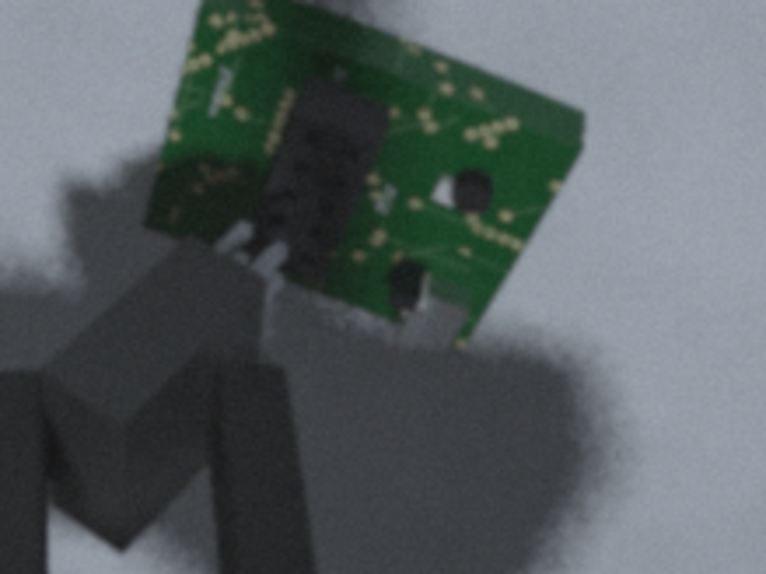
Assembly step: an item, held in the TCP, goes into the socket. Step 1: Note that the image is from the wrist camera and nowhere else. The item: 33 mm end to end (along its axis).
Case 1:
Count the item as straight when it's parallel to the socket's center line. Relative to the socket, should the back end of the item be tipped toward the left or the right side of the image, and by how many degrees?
Toward the right side, 21 degrees
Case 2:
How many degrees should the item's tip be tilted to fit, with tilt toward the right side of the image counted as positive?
-21°
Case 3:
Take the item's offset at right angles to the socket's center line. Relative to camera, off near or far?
Far
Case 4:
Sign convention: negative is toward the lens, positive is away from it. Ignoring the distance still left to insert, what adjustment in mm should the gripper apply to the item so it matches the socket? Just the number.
-2
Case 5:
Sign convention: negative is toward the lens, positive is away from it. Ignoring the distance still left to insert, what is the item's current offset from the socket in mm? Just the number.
2
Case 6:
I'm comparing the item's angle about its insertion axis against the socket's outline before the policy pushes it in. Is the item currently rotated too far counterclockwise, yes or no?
Yes.
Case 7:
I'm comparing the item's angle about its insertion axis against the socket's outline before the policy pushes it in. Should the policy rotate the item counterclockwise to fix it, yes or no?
No.
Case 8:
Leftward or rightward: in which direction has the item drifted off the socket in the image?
Leftward
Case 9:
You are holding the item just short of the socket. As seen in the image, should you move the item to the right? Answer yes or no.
Yes
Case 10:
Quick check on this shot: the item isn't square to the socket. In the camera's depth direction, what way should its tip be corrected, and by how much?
Away from the camera, 4°
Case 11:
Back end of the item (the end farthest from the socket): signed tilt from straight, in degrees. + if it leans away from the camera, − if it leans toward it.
4°
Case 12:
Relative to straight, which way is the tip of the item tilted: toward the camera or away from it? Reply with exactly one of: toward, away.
toward
